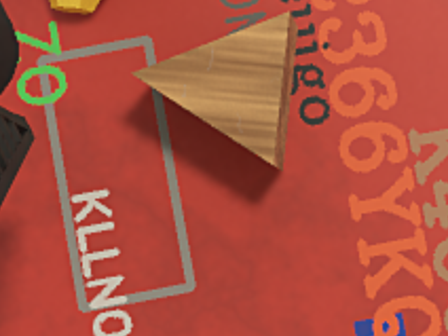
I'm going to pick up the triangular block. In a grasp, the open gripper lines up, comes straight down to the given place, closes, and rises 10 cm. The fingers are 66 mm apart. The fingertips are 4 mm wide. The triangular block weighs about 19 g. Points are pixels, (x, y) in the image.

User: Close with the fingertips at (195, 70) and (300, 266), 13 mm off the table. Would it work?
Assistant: No.
